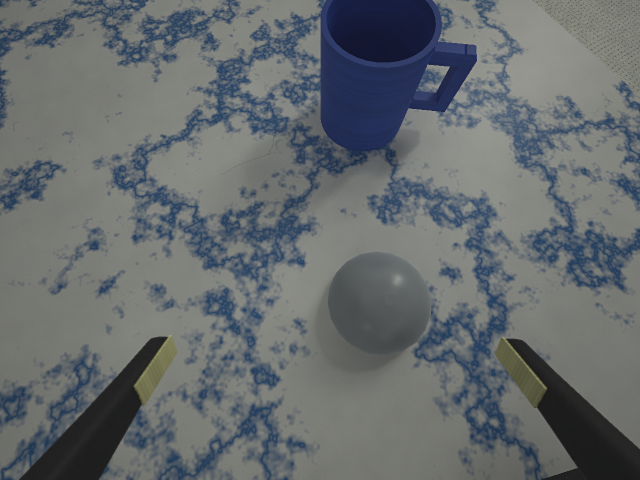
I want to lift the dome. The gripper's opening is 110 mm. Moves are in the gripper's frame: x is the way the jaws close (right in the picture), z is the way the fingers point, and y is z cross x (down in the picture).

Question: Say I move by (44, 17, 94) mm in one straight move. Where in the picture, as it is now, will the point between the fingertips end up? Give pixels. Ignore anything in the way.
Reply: (391, 256)

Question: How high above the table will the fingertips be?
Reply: 10 mm

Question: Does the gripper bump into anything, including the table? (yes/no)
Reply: no
